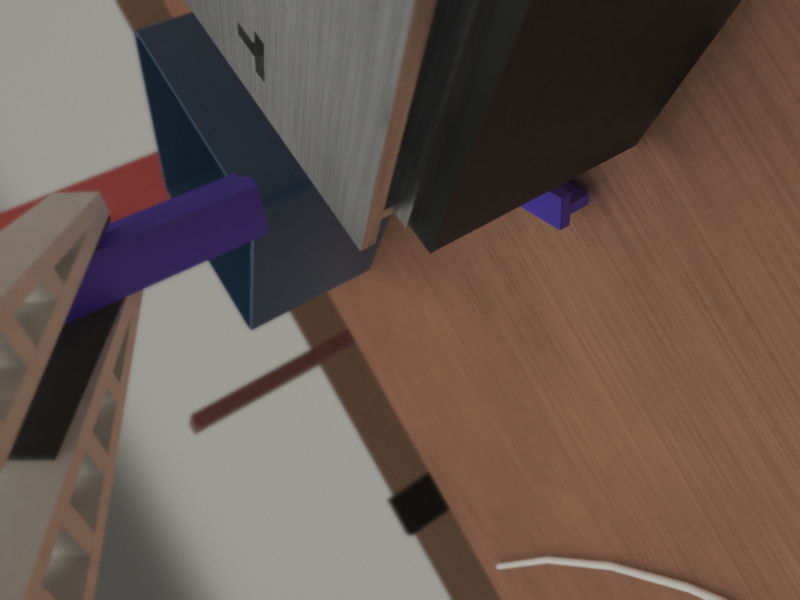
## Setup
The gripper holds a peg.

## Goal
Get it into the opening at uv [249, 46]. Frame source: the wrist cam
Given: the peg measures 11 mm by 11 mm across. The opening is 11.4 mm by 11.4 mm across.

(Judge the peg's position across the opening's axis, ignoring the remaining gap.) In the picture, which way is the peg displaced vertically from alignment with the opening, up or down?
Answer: Down

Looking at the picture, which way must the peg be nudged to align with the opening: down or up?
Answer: Up

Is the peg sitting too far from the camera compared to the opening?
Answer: No

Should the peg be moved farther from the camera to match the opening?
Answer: Yes

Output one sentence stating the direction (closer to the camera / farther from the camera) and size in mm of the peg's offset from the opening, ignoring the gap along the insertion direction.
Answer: The peg is 19.4 mm closer to the camera.
